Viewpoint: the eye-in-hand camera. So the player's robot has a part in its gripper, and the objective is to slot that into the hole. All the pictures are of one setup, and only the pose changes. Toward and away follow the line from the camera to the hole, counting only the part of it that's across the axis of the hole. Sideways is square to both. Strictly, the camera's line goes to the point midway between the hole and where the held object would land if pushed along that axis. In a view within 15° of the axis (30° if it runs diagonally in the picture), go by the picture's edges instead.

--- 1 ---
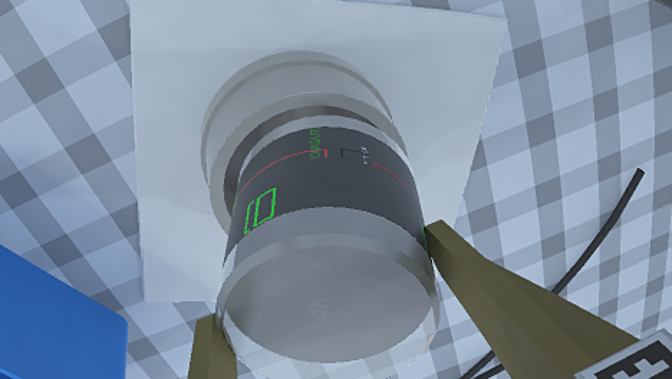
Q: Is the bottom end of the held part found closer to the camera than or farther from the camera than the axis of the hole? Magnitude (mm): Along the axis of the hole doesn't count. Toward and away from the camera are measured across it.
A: Closer, 2.6 mm

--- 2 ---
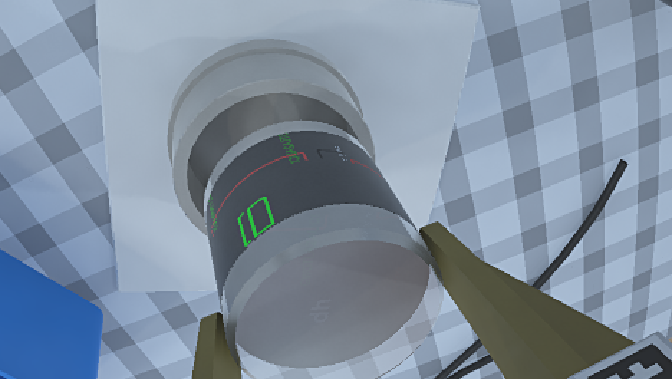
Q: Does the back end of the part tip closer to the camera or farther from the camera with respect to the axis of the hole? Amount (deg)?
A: 0°
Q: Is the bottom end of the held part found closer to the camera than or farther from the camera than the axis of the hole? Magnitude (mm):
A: Farther, 3.0 mm

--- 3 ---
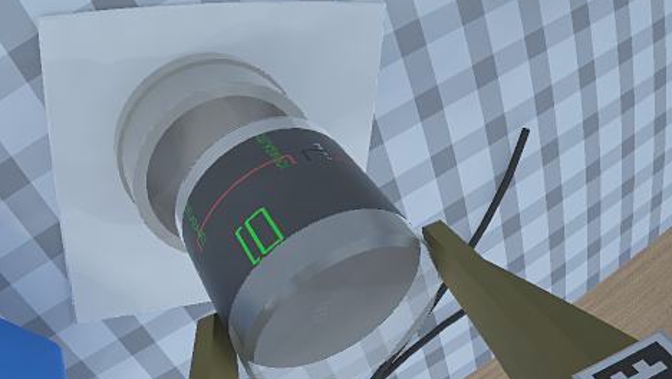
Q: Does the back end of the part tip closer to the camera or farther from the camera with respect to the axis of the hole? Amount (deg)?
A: Farther, 9°
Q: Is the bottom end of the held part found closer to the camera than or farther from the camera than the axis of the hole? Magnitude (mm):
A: Closer, 4.7 mm

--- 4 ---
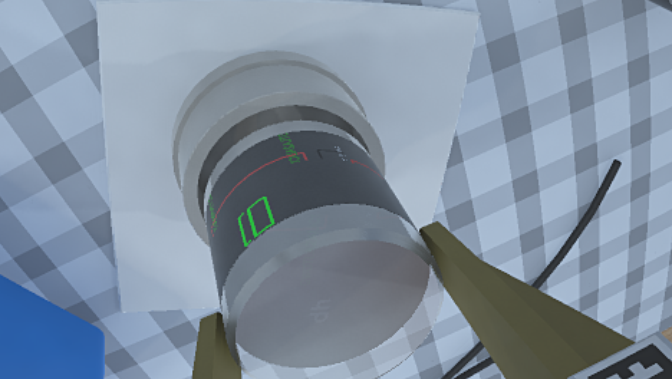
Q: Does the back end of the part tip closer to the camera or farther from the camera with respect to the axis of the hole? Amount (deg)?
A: 0°
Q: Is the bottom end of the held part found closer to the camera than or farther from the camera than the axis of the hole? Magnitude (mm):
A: 0.0 mm

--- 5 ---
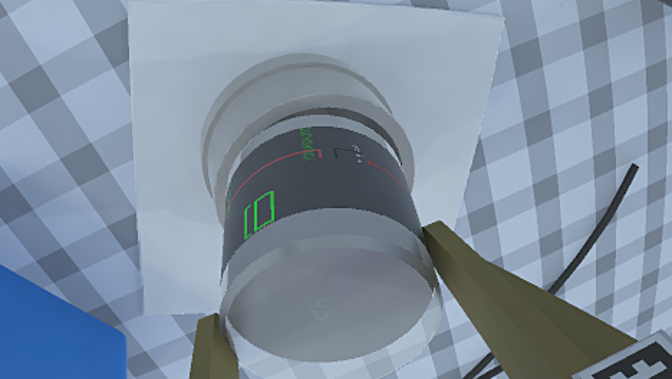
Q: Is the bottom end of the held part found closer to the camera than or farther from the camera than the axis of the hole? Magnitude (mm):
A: Closer, 3.8 mm

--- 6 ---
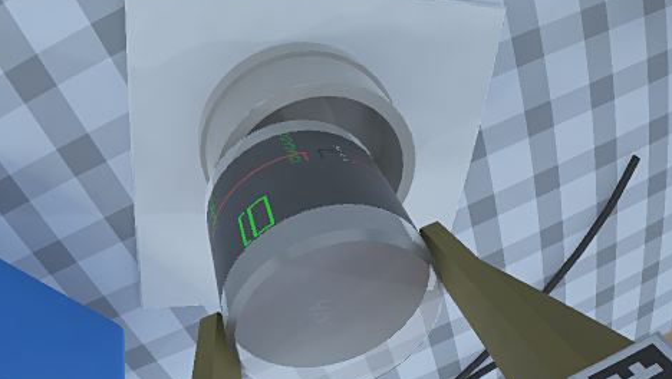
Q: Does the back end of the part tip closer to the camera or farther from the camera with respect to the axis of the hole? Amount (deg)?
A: 0°

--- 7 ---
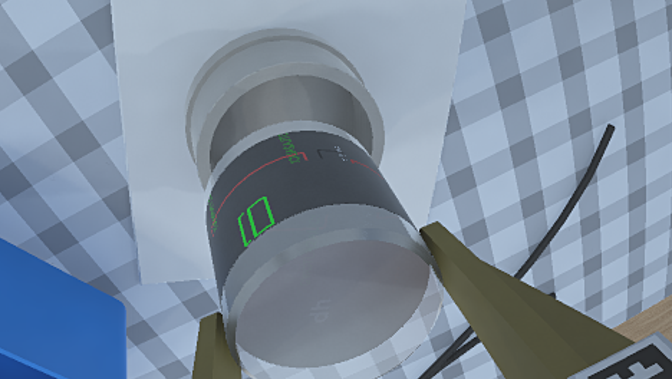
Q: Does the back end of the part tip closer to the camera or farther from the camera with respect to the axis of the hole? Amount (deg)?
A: 0°
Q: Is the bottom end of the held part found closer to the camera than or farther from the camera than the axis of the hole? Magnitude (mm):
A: Farther, 0.2 mm

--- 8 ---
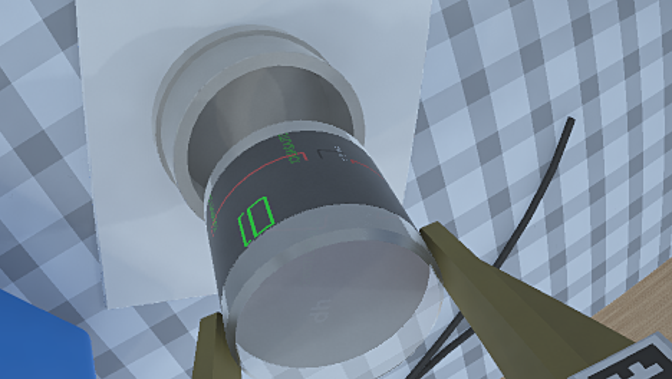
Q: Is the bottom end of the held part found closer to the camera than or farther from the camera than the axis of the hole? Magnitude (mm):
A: Farther, 8.2 mm
